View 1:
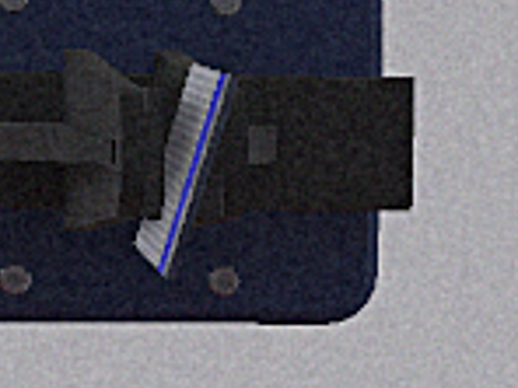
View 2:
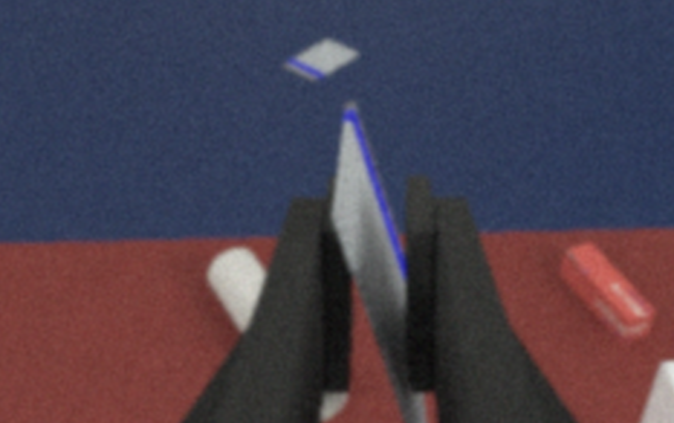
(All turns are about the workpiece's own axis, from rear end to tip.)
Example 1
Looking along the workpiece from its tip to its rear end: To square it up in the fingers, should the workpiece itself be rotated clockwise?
no

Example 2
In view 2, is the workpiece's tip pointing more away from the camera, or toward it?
away

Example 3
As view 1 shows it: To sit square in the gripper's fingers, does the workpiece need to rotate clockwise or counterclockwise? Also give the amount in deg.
counterclockwise, 18°
